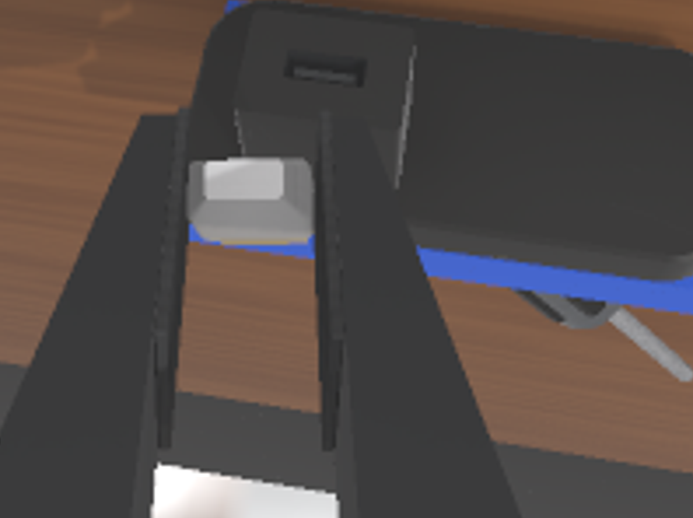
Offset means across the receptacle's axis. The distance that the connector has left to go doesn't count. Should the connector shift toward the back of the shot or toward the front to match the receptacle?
Toward the back

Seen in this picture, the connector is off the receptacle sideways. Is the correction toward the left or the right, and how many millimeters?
Toward the right, 11 mm

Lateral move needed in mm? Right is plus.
11 mm

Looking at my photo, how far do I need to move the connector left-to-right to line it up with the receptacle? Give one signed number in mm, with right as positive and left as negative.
+11 mm

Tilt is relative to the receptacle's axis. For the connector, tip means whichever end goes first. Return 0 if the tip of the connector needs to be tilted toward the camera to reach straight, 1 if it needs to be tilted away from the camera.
0

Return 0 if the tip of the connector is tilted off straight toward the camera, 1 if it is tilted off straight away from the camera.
1

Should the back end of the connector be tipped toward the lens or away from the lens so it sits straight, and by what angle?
Away from the lens, 11°

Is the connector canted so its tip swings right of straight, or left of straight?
Right

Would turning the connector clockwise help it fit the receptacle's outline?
Yes.

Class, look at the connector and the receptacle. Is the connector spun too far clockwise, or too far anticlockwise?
anticlockwise
